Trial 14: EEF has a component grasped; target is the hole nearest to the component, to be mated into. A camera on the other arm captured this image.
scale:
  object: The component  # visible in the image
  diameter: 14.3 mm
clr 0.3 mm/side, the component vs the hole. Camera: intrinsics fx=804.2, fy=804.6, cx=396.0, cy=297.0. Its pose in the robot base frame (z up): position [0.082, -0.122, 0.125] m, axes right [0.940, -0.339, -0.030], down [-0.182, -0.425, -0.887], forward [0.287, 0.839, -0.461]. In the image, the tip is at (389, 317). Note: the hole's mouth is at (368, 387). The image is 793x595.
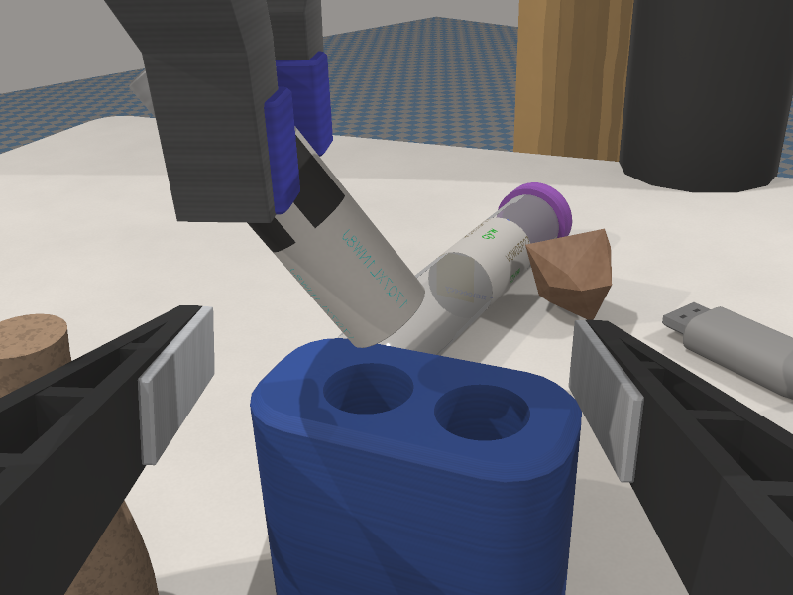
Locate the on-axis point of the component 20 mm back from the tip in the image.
(308, 220)

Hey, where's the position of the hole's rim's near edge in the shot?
(369, 414)

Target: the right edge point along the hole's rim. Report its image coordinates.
(413, 385)

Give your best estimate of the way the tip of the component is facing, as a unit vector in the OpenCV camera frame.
[0.59, 0.72, 0.35]

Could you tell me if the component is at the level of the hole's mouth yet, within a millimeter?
no

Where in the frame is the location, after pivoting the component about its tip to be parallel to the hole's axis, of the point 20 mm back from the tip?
(384, 196)

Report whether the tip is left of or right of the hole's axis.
right

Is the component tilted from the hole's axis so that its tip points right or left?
right

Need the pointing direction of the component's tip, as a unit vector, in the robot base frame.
[0.53, -0.21, -0.82]

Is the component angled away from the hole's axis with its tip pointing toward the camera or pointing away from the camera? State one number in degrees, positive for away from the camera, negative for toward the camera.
-3.3

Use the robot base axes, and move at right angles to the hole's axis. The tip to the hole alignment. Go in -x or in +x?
-x

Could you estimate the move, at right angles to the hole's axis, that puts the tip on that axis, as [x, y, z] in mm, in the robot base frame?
[-3.6, 1.5, 0.0]

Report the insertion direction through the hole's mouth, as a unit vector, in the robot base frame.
[0.00, 0.00, -1.00]
